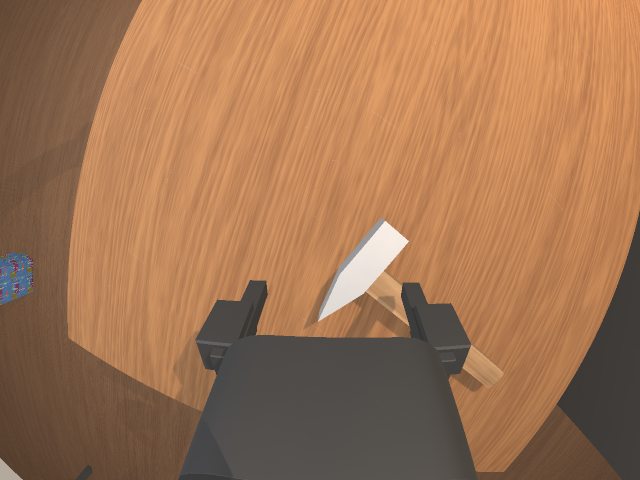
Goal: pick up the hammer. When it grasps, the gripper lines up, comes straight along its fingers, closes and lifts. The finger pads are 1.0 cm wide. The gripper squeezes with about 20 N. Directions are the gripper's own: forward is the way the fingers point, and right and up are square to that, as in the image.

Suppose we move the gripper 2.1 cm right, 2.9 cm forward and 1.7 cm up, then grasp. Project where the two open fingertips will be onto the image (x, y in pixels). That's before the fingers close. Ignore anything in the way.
[304, 243] and [426, 245]

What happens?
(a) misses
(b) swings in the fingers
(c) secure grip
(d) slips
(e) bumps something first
c

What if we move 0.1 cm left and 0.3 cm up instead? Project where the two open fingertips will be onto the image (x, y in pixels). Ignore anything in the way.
[265, 282] and [400, 284]
